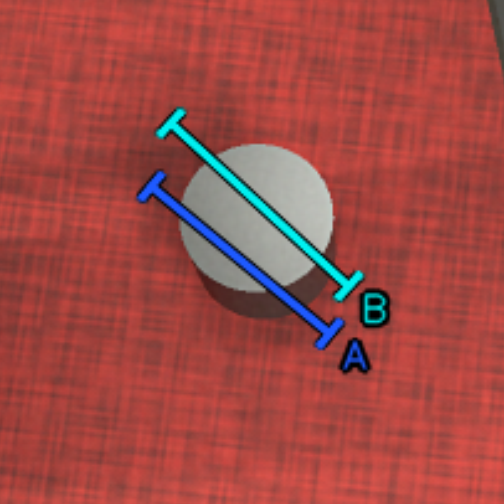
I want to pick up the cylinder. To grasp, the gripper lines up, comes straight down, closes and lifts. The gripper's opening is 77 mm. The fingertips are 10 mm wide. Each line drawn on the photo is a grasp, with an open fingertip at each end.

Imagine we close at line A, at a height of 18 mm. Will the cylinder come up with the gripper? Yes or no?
Yes
